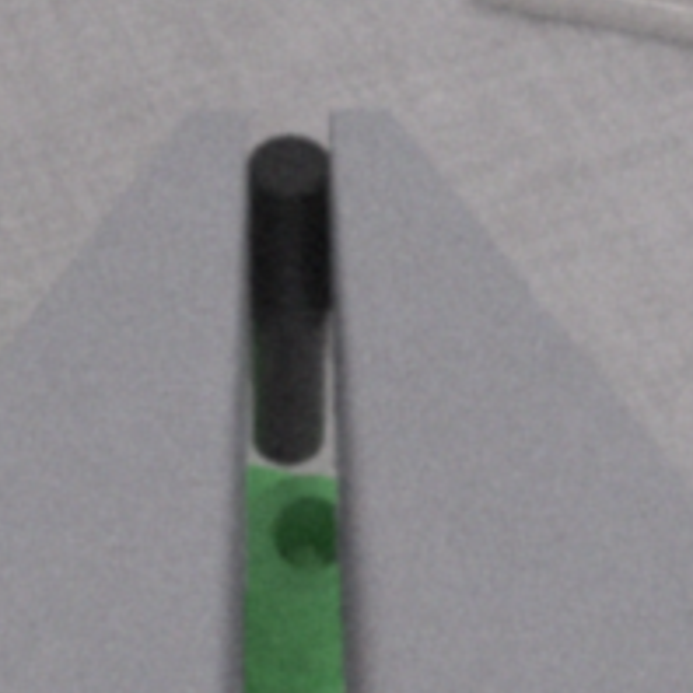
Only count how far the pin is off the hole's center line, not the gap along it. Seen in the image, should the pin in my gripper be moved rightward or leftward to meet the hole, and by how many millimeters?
Rightward, 2.6 mm
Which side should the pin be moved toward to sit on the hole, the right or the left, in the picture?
right
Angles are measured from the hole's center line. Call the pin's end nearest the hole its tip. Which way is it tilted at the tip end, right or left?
right
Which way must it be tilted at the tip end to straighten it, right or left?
left
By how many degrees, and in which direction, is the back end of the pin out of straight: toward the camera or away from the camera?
7.6°, away from the camera
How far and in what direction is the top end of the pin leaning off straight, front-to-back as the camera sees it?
7.6° away from the camera
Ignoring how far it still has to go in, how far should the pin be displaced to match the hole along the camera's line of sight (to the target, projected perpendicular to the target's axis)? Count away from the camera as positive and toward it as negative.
-1.2 mm
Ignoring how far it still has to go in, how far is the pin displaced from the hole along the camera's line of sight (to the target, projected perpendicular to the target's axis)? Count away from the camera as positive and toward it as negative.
+1.2 mm
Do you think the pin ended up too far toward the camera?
No
